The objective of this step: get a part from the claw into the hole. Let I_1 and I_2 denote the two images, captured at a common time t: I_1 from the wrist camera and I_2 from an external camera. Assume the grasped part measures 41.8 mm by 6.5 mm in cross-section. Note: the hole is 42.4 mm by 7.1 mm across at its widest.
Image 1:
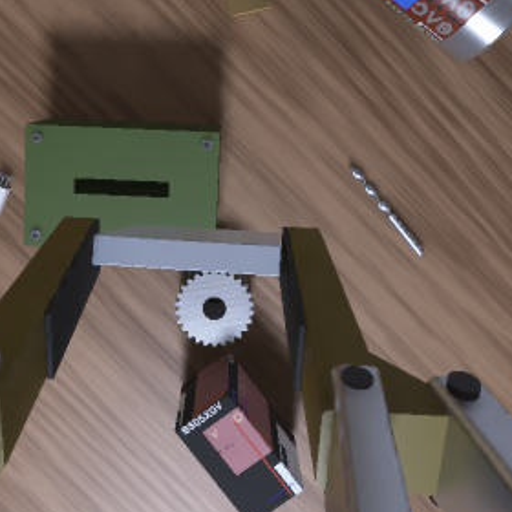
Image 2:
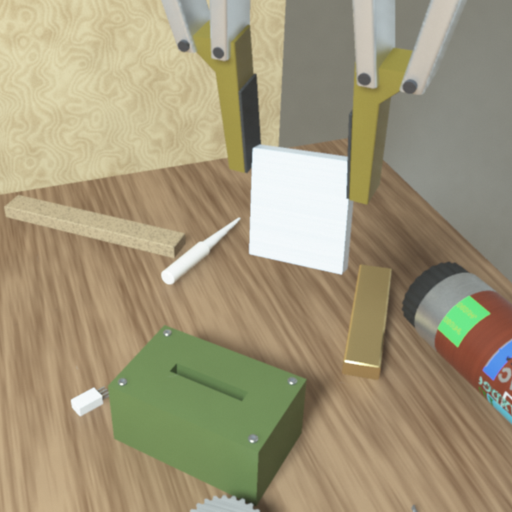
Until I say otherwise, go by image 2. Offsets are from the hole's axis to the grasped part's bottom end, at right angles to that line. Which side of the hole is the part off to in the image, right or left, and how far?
Right, 39 mm
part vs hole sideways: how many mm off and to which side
39 mm, right
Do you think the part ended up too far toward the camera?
Yes
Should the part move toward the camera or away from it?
away
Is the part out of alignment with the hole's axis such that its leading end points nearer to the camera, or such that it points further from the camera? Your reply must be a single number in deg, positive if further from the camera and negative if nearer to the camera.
-12
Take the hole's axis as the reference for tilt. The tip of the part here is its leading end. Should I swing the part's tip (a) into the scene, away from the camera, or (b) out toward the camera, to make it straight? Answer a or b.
a
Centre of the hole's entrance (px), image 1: (121, 187)
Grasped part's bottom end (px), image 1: (210, 239)
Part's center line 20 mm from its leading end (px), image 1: (201, 245)
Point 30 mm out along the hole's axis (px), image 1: (107, 202)
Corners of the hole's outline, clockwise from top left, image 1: (74, 177), (169, 182), (169, 197), (73, 193)
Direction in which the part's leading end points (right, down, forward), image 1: [0.10, 0.11, 0.99]
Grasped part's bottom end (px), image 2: (297, 261)
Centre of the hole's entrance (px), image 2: (208, 381)
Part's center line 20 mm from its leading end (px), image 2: (299, 217)
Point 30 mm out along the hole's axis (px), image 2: (207, 337)
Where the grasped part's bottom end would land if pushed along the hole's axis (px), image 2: (286, 408)
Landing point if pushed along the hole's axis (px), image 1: (217, 184)
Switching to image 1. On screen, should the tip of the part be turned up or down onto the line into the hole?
up
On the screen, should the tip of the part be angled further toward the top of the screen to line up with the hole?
Yes
